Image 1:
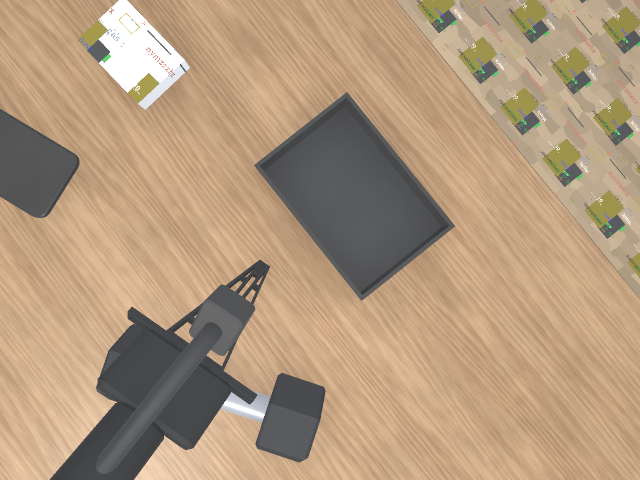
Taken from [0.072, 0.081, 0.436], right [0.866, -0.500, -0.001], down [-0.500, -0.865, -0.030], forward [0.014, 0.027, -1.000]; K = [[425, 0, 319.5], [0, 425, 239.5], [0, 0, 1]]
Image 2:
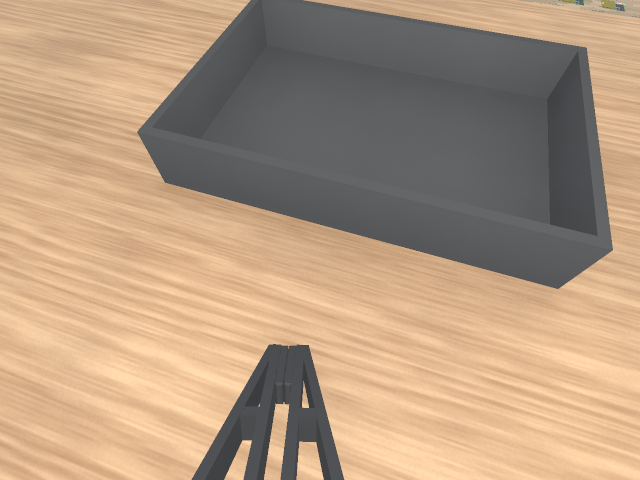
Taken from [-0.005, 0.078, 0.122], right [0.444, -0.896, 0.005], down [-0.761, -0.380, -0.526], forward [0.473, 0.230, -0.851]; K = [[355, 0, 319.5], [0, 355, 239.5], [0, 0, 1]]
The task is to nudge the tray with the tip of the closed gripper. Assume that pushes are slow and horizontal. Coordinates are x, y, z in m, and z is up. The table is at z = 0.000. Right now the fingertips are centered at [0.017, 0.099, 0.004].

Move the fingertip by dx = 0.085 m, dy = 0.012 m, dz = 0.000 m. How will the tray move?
It slides along with almost no turn.

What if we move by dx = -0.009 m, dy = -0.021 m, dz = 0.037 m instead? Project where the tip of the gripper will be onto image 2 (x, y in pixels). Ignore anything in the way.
[341, 395]

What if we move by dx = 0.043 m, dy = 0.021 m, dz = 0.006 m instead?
[293, 223]
